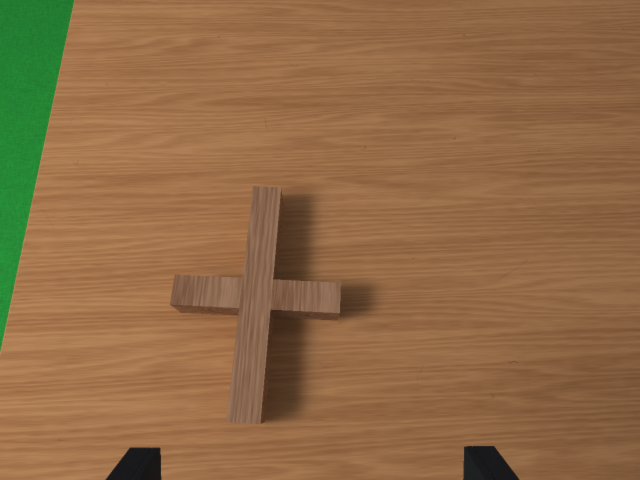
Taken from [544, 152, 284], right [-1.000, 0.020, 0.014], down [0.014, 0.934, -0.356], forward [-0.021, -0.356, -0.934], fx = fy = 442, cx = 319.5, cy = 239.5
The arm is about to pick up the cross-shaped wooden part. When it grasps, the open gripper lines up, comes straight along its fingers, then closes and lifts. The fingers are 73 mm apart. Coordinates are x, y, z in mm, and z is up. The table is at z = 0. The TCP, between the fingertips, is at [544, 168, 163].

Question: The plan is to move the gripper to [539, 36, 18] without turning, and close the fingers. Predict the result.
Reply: A finger hits the cross-shaped wooden part on the way in.

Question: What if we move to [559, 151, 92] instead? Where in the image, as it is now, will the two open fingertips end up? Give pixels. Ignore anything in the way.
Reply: [185, 407] and [366, 406]
